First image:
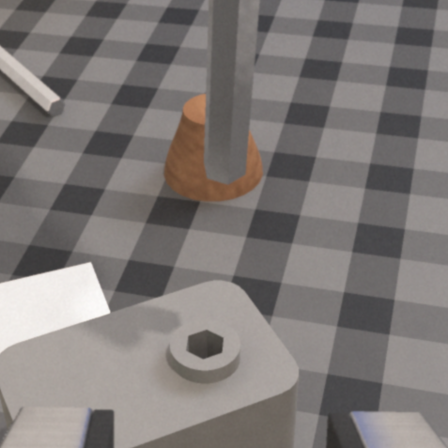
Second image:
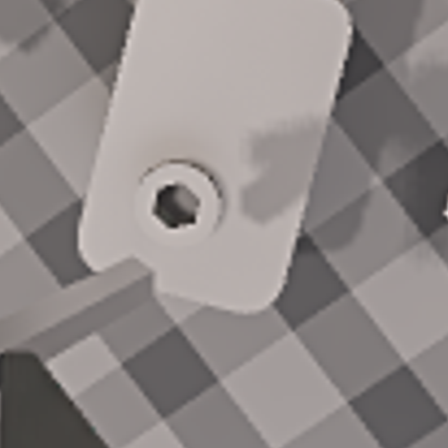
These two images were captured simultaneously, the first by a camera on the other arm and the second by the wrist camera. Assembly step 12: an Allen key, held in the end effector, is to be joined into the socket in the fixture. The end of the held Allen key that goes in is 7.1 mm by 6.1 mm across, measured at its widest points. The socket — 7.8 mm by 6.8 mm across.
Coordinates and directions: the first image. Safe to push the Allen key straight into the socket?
Not yet. Swing the Allen key's rear end 2° to the left and 11° further from the camera, pivoting on its leading end. Twist it 14° clockwise, as seen from its rear end. Move the Allen key 3.8 mm to the left and 1.4 mm further from the camera. Then slide it straight in.
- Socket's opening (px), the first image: (205, 344)
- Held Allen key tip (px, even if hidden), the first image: (224, 170)
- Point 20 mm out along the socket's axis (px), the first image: (203, 264)
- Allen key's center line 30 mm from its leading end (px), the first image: (232, 17)
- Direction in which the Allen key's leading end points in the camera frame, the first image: [0.02, 0.60, 0.80]
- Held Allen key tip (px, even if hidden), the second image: (132, 281)
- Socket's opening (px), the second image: (176, 205)
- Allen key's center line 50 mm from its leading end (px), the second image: (6, 349)
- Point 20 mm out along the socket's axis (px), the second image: (168, 233)
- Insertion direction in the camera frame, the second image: [0.14, -0.09, 0.99]
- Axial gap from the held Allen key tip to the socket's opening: 41.1 mm
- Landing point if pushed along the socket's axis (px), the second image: (154, 217)
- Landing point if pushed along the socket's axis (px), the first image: (225, 349)
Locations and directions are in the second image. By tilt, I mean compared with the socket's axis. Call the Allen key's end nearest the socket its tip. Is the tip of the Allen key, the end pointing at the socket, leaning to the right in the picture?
Yes
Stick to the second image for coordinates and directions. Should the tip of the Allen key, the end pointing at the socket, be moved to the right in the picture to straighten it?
No
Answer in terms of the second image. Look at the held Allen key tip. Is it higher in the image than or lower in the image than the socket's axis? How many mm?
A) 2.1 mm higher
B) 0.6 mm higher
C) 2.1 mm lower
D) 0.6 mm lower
C
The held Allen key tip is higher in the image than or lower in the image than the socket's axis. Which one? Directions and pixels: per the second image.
Lower
